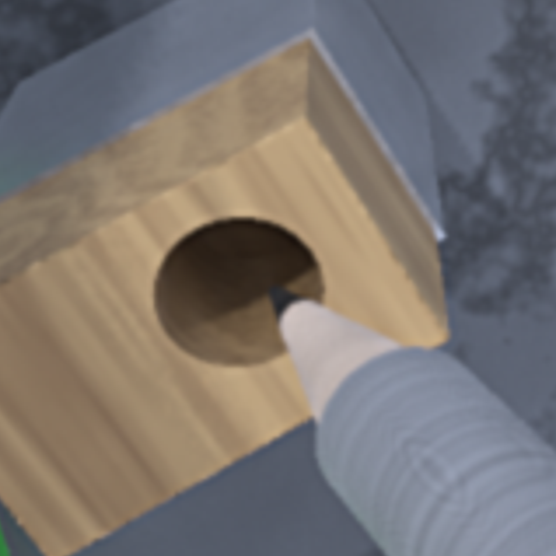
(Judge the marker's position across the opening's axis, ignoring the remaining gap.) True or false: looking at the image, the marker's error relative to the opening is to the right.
True
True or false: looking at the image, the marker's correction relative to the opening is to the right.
False
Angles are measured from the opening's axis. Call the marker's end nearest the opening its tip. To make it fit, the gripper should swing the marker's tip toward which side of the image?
Right
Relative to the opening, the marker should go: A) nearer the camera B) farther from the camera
B
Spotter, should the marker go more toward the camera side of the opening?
No
